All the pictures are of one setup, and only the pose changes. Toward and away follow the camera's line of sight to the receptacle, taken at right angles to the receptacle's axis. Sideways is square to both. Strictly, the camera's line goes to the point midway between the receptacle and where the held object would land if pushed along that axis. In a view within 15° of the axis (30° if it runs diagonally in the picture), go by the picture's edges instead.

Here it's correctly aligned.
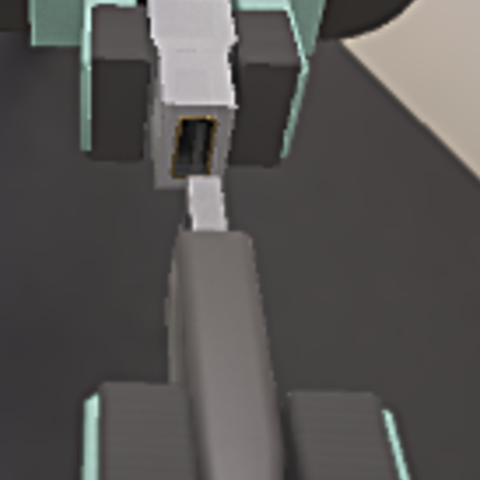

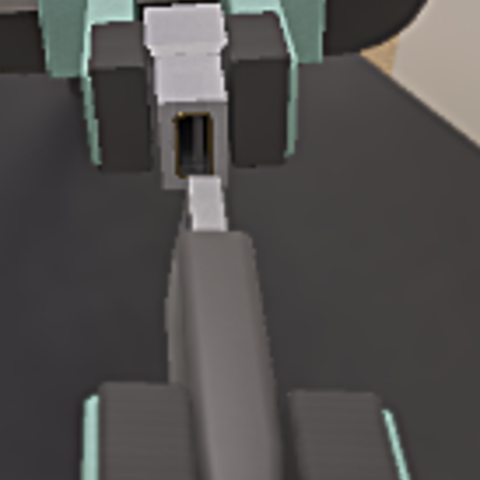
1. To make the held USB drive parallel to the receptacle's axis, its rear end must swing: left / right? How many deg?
0 deg
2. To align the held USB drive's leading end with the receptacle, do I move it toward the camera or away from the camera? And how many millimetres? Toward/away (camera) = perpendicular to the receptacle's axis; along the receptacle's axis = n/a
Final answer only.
away, 2 mm
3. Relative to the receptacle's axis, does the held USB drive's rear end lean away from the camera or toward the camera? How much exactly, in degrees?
away, 6 deg

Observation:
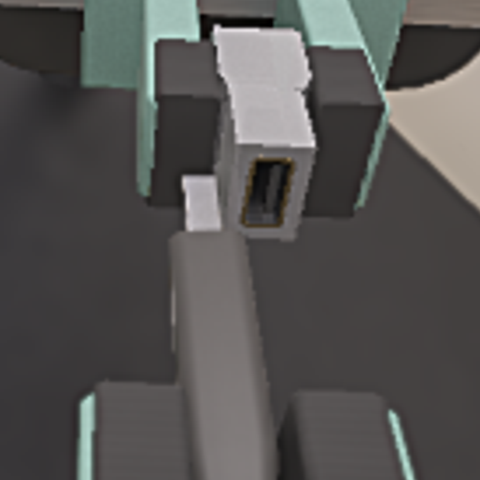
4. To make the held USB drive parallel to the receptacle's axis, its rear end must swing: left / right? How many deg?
left, 1 deg
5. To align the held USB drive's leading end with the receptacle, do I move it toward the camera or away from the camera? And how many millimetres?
0 mm
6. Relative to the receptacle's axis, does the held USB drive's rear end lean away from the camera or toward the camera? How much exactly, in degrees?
away, 5 deg

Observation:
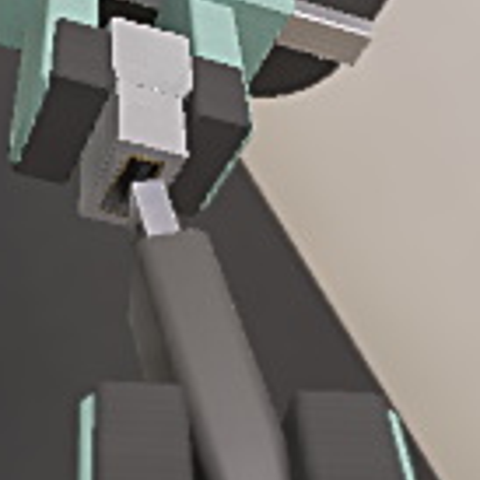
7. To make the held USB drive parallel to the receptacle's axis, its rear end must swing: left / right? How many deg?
left, 12 deg
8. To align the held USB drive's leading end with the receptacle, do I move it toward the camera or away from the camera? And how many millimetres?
away, 3 mm
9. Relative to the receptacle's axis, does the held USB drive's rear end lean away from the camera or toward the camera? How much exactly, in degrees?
0 deg

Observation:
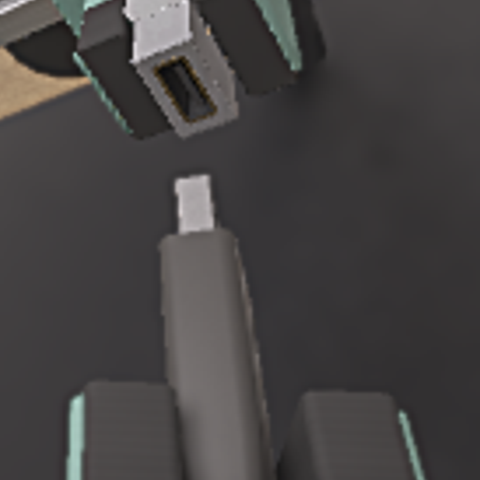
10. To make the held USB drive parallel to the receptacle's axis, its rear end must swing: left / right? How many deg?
left, 3 deg
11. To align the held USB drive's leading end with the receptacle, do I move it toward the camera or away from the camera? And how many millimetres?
toward, 1 mm
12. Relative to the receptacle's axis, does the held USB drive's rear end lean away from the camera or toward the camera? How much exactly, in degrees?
away, 5 deg

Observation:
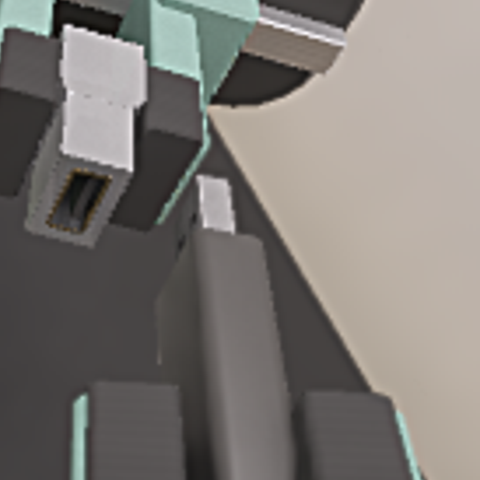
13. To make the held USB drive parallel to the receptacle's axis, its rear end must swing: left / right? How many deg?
left, 1 deg
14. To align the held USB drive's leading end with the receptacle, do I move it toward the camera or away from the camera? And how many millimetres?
0 mm
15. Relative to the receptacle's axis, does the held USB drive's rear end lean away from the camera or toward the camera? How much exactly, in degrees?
0 deg

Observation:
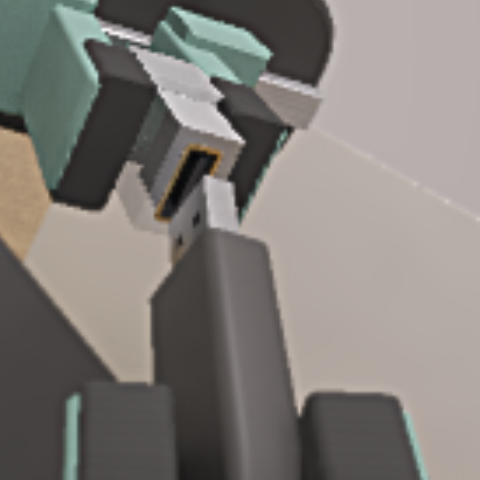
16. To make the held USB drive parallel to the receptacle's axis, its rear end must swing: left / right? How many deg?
right, 19 deg
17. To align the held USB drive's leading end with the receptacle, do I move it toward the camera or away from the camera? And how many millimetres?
0 mm
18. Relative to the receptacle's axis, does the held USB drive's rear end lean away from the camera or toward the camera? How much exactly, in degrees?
away, 8 deg

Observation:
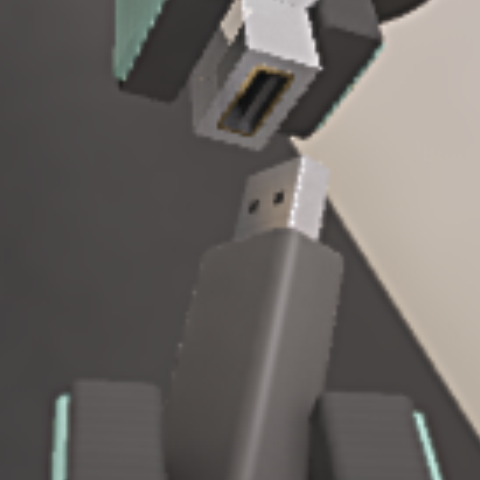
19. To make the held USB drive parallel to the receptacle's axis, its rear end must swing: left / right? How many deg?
right, 18 deg
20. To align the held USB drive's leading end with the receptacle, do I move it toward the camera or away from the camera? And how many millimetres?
toward, 3 mm
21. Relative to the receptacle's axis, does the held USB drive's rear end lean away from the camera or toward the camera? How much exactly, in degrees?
away, 9 deg
